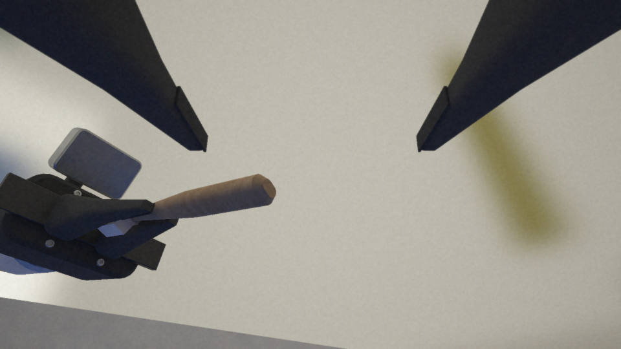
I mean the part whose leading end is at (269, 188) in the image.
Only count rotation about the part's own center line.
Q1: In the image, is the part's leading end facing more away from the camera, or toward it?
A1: toward

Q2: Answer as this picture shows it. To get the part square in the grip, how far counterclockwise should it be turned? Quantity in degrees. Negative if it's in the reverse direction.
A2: 21

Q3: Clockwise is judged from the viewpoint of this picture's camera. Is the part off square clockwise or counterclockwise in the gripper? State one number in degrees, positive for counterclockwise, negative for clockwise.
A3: -21

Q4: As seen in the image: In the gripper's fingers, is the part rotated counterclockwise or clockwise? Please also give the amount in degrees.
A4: clockwise, 21°

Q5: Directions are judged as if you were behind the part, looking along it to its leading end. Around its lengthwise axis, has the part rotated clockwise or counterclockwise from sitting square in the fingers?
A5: counterclockwise
